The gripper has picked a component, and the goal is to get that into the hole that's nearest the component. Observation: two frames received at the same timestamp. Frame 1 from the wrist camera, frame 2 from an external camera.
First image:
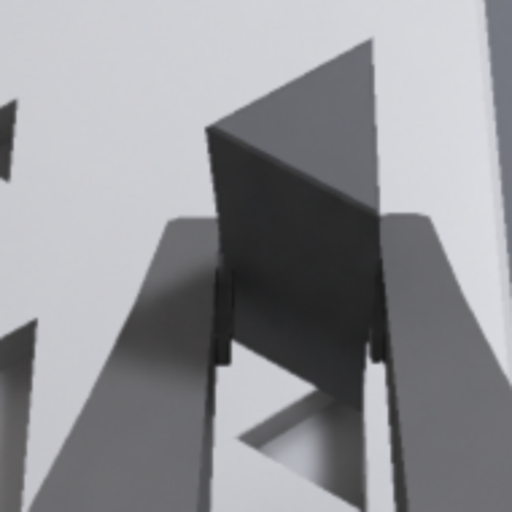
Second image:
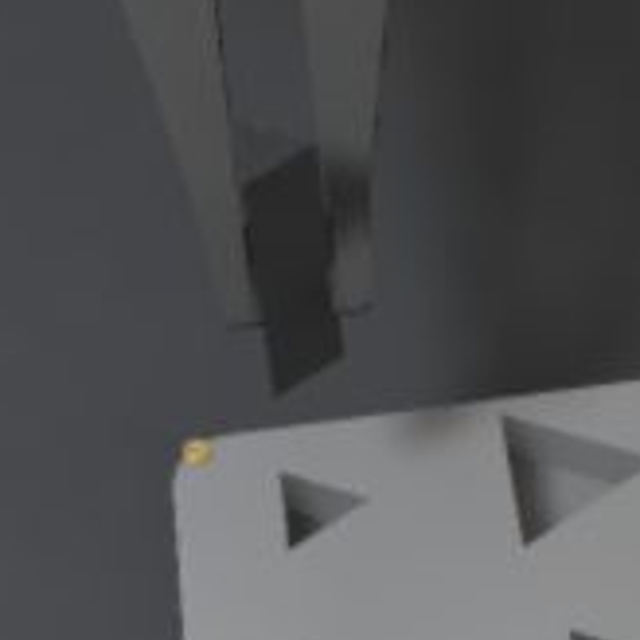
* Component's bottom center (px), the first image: (317, 341)
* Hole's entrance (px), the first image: (321, 436)
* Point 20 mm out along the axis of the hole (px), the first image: (322, 396)
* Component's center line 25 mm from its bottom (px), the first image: (317, 265)
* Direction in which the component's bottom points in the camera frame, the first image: [0.00, 0.56, 0.83]
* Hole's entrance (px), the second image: (313, 505)
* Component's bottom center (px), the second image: (295, 364)
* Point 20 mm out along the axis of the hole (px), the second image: (303, 442)
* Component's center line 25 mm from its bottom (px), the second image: (282, 276)
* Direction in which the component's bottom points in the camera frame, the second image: [0.10, 0.75, 0.66]
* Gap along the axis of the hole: 43.4 mm
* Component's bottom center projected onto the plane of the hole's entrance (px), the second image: (317, 504)
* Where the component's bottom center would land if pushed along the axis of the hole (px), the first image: (315, 438)

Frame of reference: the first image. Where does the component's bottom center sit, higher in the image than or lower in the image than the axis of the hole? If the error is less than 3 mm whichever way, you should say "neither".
neither
